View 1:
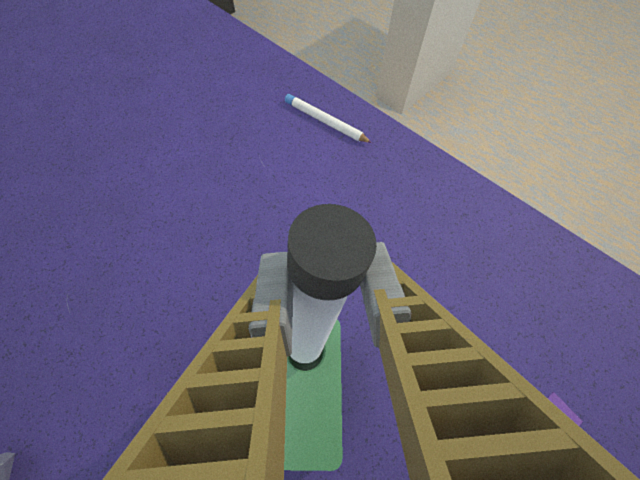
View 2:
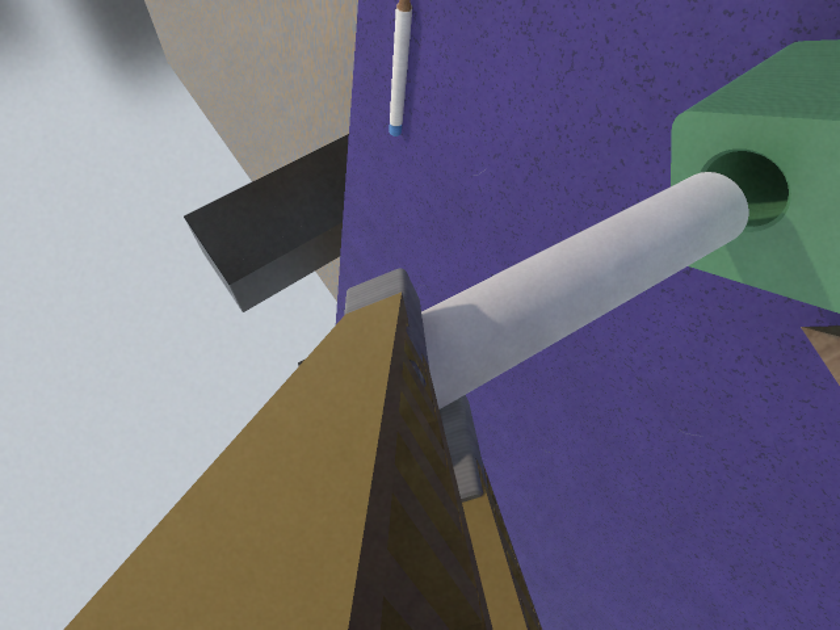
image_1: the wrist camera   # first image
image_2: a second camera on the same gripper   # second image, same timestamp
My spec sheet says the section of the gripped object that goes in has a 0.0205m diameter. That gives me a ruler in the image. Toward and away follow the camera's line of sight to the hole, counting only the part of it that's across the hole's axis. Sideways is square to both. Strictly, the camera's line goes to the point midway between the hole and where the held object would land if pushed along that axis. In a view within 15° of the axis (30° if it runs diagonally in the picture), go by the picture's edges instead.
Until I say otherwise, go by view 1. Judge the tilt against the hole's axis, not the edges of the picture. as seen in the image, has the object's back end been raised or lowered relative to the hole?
it's been raised.

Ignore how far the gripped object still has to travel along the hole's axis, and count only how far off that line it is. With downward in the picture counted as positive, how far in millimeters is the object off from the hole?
-1.5 mm

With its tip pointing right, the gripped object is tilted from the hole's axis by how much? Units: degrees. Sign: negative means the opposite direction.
-5
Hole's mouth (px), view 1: (305, 350)
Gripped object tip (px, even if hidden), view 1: (304, 344)
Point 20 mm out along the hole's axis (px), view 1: (304, 344)
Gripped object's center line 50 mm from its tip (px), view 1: (312, 317)
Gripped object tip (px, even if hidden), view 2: (712, 207)
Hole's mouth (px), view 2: (740, 191)
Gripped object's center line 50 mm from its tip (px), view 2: (575, 281)
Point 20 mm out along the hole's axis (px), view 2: (695, 225)
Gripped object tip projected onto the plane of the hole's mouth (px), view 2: (735, 191)
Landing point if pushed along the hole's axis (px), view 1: (305, 348)

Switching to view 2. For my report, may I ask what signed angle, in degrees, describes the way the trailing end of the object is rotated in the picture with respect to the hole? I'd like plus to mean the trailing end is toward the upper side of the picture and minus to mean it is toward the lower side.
+6°

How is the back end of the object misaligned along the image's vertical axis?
Tilted up
